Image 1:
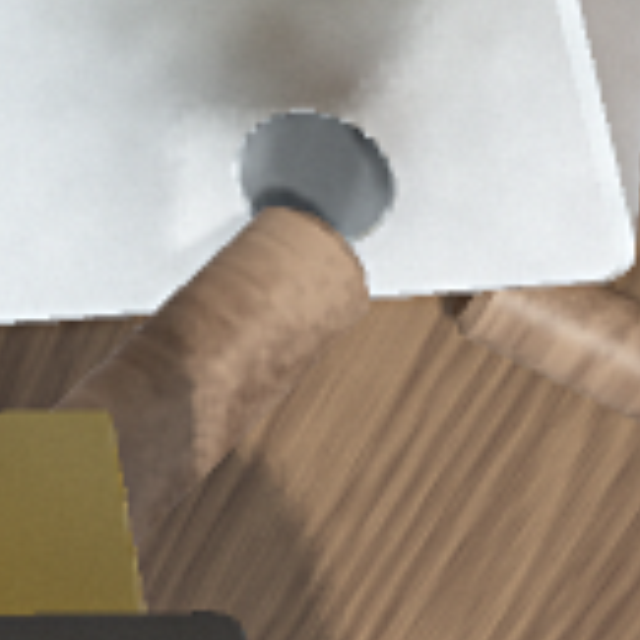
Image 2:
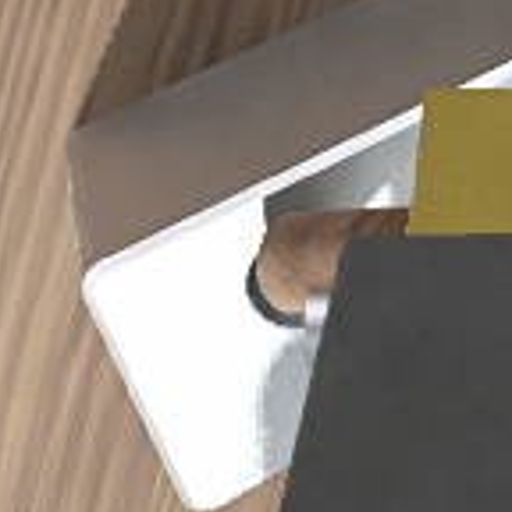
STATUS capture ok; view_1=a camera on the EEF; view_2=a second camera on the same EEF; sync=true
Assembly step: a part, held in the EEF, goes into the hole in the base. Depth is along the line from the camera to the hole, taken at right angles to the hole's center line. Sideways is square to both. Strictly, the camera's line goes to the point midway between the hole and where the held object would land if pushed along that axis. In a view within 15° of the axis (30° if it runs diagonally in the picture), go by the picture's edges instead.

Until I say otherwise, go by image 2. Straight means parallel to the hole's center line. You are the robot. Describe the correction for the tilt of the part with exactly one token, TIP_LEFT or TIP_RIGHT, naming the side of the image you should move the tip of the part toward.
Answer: TIP_RIGHT
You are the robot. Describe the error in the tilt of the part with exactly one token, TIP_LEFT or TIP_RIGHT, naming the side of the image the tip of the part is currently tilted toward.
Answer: TIP_LEFT
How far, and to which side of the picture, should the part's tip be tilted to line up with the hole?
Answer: 34° to the right
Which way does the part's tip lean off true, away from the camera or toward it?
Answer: Away
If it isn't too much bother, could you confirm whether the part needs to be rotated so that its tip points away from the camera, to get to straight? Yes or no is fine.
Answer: No
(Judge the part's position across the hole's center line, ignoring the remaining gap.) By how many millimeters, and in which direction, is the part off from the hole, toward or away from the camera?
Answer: 4.2 mm toward the camera
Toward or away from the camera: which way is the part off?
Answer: Toward the camera
